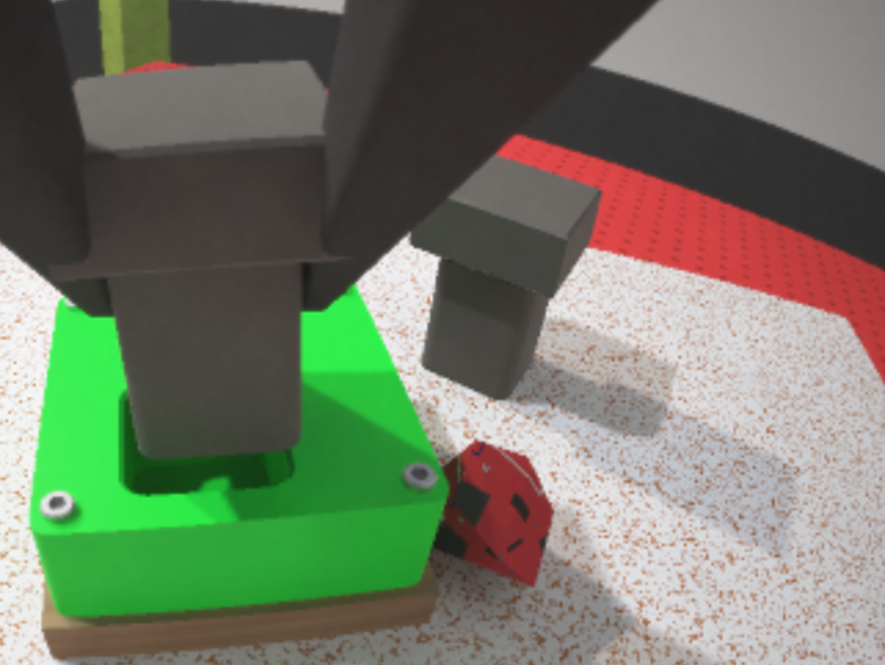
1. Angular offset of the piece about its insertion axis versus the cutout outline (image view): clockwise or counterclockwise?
clockwise

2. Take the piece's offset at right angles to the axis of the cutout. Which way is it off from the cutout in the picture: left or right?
Right

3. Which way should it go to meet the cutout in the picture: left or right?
Left

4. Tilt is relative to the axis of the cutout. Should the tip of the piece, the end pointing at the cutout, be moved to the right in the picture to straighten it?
No

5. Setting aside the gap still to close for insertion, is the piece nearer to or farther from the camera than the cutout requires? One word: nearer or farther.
farther
